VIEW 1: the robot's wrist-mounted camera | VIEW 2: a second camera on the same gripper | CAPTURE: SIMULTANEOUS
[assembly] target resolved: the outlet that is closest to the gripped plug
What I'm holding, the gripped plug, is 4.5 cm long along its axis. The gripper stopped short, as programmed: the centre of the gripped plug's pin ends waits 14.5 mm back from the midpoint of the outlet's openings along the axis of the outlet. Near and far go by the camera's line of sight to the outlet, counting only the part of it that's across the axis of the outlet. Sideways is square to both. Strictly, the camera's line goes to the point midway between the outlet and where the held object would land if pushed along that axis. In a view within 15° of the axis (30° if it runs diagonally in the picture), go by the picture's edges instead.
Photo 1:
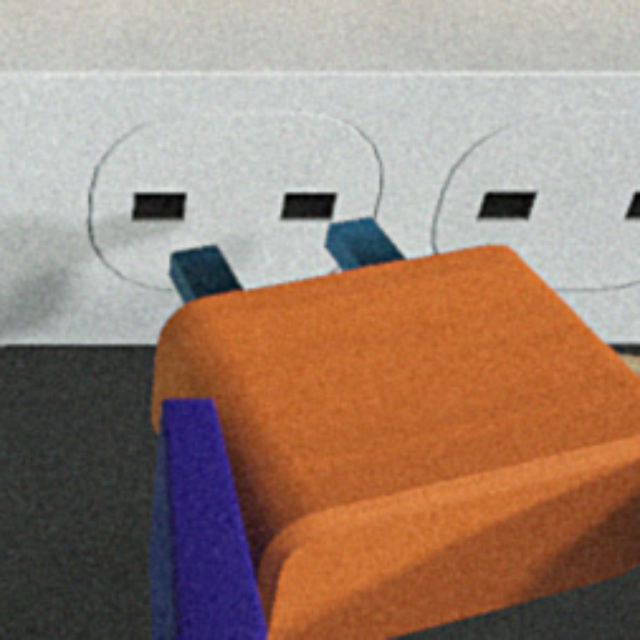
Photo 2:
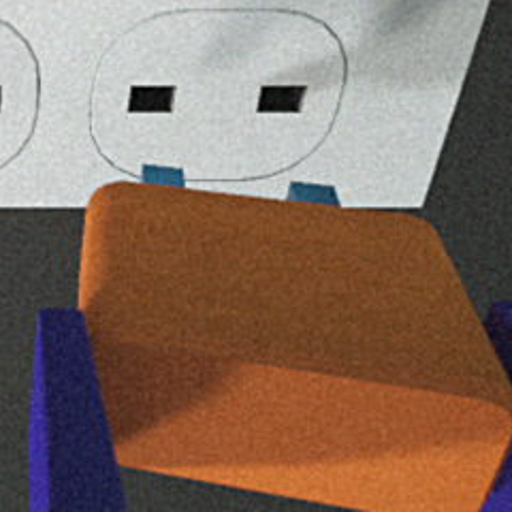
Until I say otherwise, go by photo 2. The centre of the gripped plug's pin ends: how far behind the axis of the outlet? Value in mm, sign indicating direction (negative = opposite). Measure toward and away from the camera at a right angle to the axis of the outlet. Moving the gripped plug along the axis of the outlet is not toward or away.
5

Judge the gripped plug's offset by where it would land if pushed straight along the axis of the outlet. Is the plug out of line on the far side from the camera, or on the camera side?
On the far side from the camera, 5 mm.

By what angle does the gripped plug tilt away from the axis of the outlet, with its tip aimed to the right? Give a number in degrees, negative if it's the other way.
11

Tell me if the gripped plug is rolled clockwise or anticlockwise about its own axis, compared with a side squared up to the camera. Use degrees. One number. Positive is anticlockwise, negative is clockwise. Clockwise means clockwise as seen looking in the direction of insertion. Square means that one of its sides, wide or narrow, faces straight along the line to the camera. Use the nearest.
-16
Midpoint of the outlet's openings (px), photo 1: [233, 206]
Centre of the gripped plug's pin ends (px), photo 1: [269, 242]
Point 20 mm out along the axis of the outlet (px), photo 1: [264, 307]
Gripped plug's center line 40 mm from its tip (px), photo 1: [451, 511]
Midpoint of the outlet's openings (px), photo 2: [216, 99]
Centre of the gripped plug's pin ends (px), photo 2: [233, 182]
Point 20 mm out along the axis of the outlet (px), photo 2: [261, 172]
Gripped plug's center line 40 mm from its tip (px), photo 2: [274, 397]
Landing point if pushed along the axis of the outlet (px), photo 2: [204, 129]
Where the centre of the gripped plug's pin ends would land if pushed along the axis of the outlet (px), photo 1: [246, 173]
